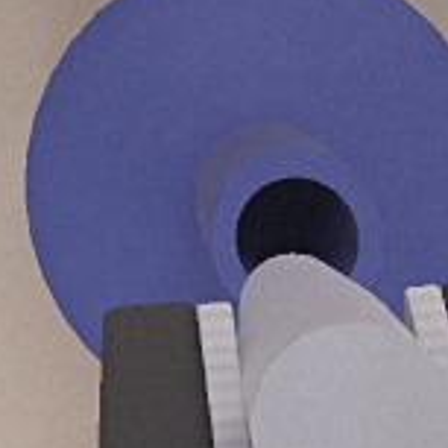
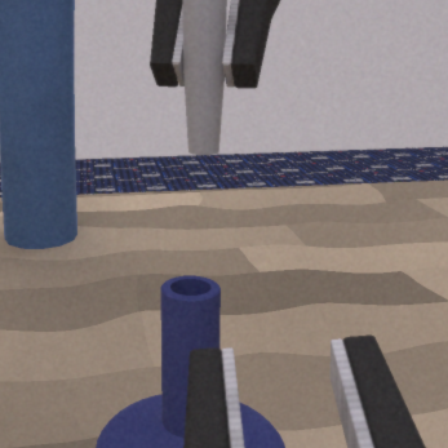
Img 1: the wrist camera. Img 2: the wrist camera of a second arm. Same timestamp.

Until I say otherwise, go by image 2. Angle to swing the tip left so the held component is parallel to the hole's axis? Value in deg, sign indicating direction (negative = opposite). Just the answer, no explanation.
0
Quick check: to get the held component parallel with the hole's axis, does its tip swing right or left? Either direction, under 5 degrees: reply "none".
none
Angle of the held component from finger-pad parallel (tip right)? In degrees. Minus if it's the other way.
0
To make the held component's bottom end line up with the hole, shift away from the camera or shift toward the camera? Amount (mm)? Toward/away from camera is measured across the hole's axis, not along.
away, 0.4 mm
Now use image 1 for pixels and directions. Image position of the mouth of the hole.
[297, 239]
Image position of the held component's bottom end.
[294, 310]
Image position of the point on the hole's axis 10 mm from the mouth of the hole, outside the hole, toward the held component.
[306, 252]
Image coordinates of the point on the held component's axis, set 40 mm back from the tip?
[352, 419]
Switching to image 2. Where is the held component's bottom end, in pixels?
[203, 151]
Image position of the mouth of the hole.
[190, 287]
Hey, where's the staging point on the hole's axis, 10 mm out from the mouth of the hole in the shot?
[190, 254]
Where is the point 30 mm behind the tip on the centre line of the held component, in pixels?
[204, 42]
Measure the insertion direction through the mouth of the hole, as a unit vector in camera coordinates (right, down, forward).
[0.01, 0.97, 0.23]
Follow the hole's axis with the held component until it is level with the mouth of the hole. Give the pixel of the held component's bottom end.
[202, 287]
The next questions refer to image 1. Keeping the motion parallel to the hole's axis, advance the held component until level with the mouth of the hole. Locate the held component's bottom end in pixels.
[260, 245]
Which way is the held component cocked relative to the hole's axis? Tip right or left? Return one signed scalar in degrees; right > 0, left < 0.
0
